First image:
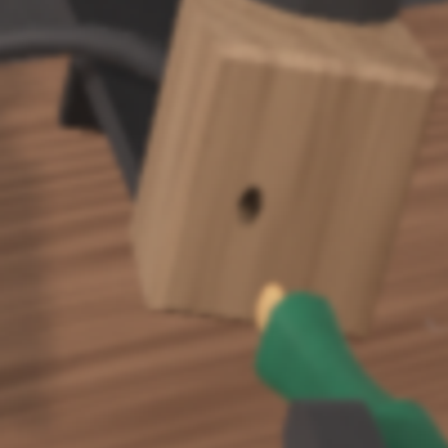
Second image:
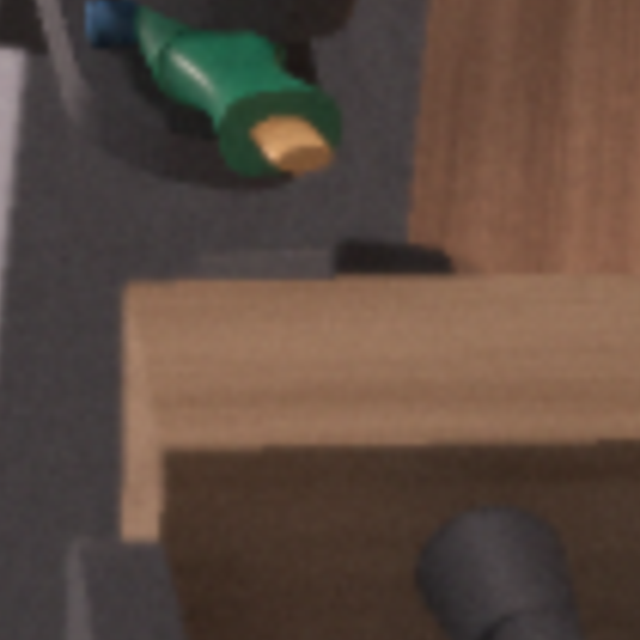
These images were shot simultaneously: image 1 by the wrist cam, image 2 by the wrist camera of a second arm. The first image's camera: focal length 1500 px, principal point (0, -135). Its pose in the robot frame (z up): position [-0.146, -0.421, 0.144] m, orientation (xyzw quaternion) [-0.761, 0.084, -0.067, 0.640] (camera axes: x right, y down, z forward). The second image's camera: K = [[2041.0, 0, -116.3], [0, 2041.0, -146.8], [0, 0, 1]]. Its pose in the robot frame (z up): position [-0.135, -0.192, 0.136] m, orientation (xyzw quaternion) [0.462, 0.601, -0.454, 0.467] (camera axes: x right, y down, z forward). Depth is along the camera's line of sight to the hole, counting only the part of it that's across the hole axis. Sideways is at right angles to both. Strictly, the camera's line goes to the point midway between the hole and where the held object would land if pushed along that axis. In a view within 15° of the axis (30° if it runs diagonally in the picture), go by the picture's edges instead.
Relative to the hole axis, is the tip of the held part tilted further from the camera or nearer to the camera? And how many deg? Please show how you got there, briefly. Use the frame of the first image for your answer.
If it were straight, the held part would be seen about 35° from end-on
It's seen about 35° from end-on
Its rear end leans 35 - 35 = 0°
Final answer: 0°
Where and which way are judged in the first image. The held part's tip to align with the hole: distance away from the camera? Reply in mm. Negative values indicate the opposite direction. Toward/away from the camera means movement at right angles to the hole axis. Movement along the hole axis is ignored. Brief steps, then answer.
The first image: tip at (268, 305), hole at (249, 206)
The second image: tip at (305, 159), hole at (410, 381)
Let g be the gap along the axis, d the offset away from the first image's camera, and s the offset to the right in the first image
s ≈ -1.6 mm
In the first image it looks 7.8 mm out along the axis: 0.52 g + 0.86 d + 0.01 s = 7.8
In the second image it looks 14.9 mm out along the axis: 0.58 g - 0.67 d - 0.47 s = 14.9
Solving: g = 20.5 mm, d = -3.3 mm
Final answer: 3.3
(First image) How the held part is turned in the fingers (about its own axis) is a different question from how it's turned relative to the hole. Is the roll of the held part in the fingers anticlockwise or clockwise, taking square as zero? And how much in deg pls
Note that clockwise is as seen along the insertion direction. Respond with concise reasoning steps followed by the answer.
Across its tip, its midline runs from (261, 326) to (274, 284)
Square in the fingers, that would run from (267, 326) to (268, 284)
So it's rolled about 15° clockwise
Final answer: 15° clockwise
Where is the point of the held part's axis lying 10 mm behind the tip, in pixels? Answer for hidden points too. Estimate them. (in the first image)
(315, 370)
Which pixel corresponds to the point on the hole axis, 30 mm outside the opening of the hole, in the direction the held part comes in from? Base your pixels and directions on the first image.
(327, 401)
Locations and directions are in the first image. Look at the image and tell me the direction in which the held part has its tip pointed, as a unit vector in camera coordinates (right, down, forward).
[-0.19, -0.21, 0.96]
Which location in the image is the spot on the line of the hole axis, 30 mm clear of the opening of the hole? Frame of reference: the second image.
(305, 137)
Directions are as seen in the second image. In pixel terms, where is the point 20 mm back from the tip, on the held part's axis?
(227, 70)
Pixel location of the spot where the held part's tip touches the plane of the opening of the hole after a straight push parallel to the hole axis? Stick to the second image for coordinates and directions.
(377, 332)
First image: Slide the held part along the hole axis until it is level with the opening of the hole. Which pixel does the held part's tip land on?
(222, 183)
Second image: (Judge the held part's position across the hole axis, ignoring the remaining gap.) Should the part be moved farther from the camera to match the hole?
Yes
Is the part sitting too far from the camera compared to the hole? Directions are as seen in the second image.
No
